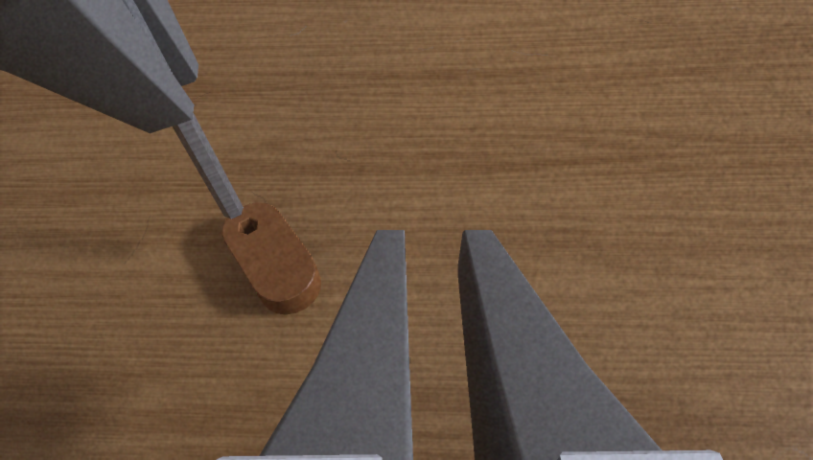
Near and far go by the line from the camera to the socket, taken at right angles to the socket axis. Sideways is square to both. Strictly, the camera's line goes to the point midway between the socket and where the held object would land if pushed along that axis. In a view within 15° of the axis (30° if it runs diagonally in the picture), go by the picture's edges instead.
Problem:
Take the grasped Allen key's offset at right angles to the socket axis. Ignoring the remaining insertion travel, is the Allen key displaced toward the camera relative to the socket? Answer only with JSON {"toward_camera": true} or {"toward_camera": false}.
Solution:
{"toward_camera": true}
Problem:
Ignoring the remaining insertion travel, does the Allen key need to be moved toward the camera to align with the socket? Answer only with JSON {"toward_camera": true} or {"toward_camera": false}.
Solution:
{"toward_camera": false}
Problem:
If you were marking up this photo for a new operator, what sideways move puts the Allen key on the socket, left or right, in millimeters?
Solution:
Right, 1.9 mm
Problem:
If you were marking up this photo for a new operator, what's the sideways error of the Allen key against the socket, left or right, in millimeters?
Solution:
Left, 1.9 mm
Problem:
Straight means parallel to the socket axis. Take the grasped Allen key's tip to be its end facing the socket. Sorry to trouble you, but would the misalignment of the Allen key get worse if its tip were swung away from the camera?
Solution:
No
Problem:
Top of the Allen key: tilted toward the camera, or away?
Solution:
Away
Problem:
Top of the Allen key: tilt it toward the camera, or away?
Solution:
Toward
